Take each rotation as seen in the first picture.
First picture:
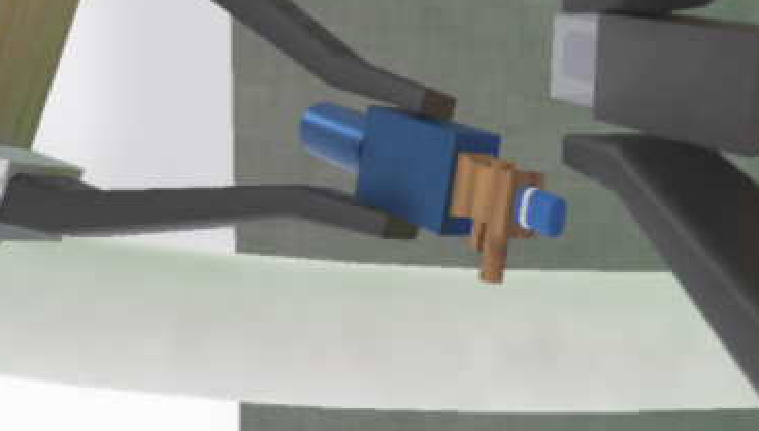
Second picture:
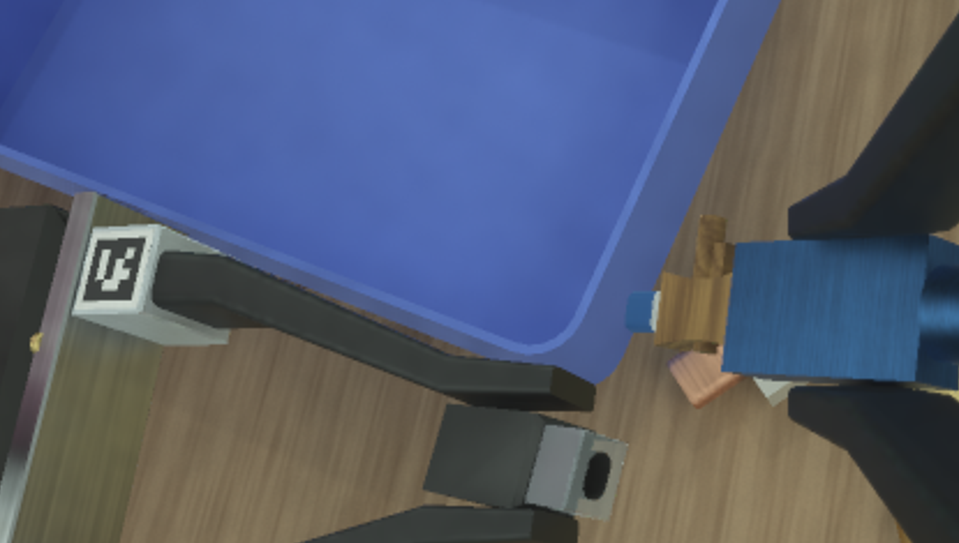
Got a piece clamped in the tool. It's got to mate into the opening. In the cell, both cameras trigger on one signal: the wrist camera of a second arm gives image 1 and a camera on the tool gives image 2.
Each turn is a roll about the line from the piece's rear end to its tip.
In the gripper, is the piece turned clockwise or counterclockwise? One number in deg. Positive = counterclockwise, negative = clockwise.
+10

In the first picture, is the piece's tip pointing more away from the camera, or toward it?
toward

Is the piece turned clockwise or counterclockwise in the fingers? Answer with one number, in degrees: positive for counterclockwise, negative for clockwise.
+10
